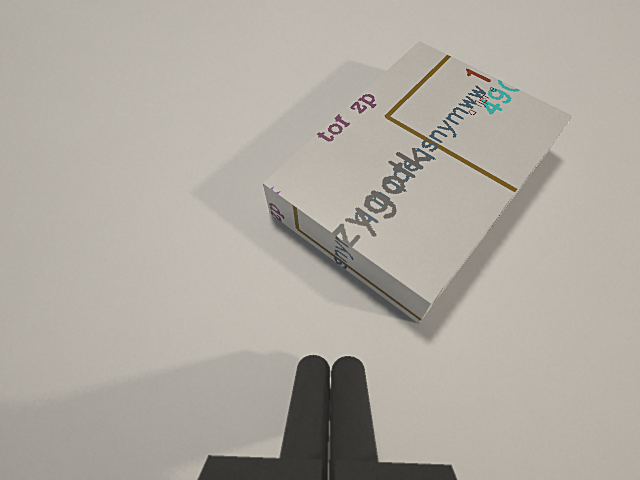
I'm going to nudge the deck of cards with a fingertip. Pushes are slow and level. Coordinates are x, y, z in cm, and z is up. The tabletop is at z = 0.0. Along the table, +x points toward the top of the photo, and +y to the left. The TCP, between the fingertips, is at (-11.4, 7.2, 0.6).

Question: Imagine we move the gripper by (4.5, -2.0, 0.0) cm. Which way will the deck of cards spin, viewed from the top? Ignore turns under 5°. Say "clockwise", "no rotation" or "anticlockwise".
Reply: no rotation

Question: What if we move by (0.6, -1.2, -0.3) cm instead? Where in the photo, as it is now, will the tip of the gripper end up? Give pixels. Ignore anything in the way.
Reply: (370, 364)

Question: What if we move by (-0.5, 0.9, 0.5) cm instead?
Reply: (295, 402)
